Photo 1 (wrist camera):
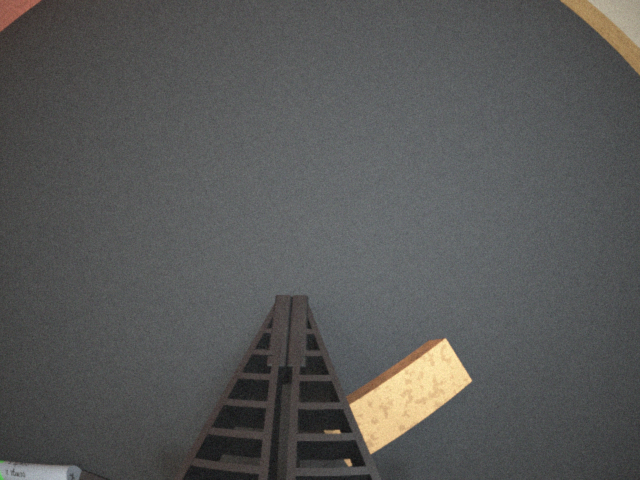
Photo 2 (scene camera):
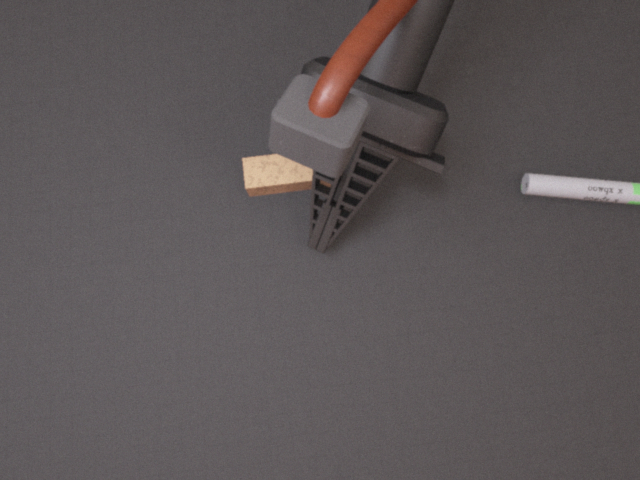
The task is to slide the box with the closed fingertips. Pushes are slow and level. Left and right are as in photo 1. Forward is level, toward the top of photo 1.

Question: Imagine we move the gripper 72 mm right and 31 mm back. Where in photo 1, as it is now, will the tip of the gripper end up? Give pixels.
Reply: (453, 369)

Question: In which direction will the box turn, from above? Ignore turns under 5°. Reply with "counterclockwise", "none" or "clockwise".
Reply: clockwise
